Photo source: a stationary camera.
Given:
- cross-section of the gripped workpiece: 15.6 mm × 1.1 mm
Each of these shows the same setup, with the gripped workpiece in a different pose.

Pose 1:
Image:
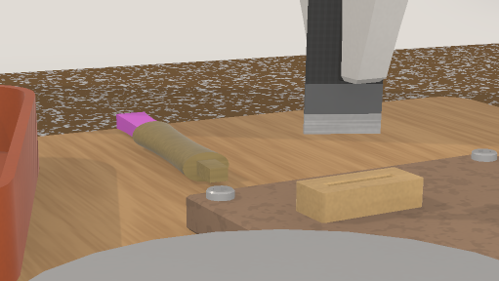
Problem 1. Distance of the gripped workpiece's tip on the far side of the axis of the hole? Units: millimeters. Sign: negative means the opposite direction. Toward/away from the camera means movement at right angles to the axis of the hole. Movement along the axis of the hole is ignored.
-3.6
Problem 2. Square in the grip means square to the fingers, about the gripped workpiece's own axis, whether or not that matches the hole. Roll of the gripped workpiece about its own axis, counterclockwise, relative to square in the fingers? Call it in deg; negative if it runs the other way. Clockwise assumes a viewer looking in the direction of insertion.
-22
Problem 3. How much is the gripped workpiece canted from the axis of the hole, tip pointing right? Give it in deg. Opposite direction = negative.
-1
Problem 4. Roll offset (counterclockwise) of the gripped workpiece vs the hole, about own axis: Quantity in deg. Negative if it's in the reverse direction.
-22
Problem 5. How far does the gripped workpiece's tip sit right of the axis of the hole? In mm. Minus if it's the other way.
-4.2
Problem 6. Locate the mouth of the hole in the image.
(360, 179)

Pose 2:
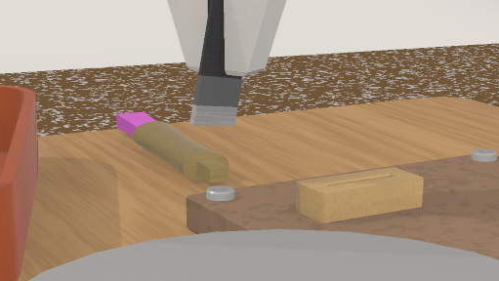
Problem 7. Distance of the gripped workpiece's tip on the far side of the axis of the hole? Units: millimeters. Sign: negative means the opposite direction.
4.1
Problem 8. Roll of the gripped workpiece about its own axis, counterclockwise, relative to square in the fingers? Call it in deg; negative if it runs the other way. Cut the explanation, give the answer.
0
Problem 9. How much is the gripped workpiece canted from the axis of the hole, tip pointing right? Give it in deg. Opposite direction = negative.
-9
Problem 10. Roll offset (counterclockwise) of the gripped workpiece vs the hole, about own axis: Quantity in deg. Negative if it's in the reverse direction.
28
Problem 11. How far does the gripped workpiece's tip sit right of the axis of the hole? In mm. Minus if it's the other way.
-30.9
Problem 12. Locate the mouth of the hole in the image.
(360, 179)

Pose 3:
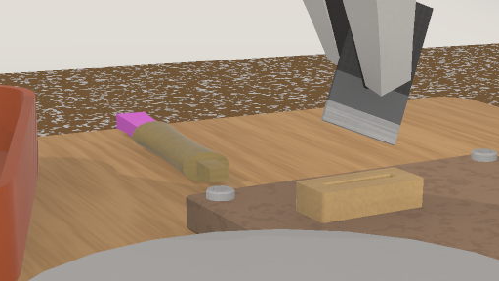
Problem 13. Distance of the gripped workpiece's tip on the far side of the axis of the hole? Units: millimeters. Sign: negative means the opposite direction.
-12.6
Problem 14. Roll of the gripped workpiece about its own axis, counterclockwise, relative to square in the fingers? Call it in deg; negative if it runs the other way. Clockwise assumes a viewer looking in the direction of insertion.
-22
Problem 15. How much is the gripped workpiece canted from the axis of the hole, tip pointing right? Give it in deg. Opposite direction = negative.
-13
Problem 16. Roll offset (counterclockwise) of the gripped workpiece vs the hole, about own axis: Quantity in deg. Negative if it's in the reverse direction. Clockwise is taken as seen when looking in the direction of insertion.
-15
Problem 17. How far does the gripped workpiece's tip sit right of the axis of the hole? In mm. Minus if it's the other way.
-0.8
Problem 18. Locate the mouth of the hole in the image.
(360, 179)

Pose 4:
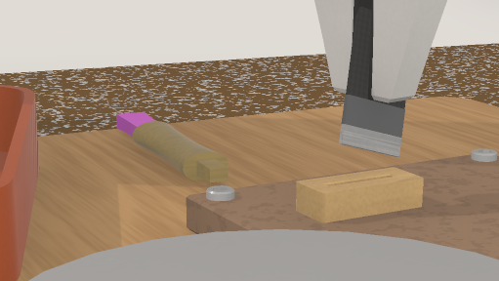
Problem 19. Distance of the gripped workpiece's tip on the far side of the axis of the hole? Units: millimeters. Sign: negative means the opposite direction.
-0.1
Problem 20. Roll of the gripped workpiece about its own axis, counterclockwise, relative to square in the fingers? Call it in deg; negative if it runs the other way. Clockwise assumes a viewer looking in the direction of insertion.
-6
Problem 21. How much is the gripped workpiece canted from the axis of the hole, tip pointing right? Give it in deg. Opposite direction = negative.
-5
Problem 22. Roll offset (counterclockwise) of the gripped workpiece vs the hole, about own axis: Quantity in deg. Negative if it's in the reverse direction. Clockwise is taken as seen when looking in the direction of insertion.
4
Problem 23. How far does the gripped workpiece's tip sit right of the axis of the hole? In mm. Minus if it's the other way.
1.6
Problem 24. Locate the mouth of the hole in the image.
(360, 179)

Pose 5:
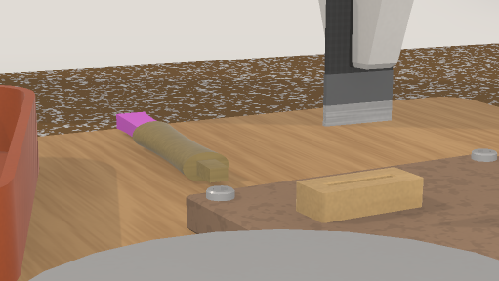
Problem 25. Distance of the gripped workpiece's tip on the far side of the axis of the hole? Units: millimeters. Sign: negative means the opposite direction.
-6.0
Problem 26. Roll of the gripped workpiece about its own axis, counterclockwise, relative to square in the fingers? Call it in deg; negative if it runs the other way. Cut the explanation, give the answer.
0
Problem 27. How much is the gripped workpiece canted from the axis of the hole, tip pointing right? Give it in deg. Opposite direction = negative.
1
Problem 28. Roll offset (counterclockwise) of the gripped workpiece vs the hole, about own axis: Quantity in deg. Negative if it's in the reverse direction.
-1
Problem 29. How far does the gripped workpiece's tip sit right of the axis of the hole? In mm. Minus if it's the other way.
-1.0
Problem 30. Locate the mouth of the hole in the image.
(360, 179)

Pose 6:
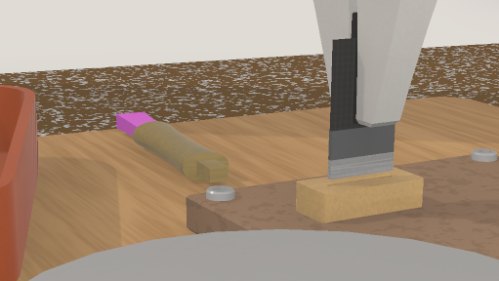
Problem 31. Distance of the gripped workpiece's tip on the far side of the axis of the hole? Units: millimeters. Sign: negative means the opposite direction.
0.0
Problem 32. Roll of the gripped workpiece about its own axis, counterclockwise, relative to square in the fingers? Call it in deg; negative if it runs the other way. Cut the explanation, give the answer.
0
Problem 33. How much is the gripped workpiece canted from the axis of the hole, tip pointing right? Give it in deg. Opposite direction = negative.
0
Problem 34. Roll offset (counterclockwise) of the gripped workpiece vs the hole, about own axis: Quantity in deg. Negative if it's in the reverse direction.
0
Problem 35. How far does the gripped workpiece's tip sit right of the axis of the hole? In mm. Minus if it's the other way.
0.0
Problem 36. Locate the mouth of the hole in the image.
(360, 179)

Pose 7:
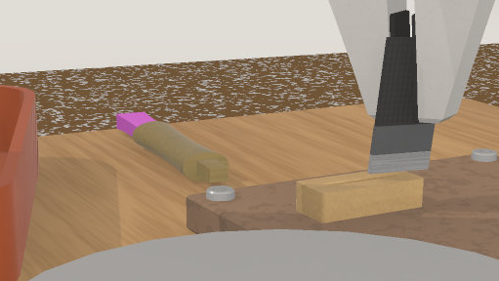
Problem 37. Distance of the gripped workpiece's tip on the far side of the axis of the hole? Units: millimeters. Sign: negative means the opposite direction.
5.8
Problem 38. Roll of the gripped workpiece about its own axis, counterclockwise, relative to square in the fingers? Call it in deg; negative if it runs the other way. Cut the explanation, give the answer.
-23
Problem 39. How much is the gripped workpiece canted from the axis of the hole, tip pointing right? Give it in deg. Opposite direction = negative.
-5
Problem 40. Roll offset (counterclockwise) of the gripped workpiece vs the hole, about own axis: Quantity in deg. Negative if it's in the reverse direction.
3
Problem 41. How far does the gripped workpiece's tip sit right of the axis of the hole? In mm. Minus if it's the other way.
7.7
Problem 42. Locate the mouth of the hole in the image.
(360, 179)
